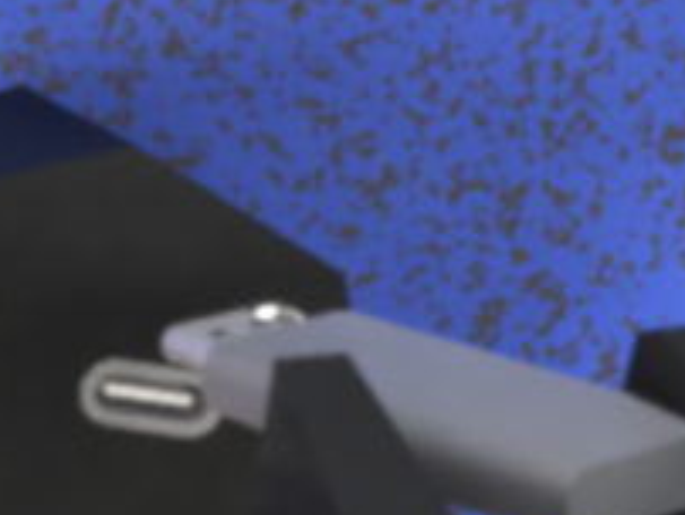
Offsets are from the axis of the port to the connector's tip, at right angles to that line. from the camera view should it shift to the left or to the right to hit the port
to the left
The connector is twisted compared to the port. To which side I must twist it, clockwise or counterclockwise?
Clockwise
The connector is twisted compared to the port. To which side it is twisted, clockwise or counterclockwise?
Counterclockwise
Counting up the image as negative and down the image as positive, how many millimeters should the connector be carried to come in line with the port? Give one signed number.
+7.0 mm
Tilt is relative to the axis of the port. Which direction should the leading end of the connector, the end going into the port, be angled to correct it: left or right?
right
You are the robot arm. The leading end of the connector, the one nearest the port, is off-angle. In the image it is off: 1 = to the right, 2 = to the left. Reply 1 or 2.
2
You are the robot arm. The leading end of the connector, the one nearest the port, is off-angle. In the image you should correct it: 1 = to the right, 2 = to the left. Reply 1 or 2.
1
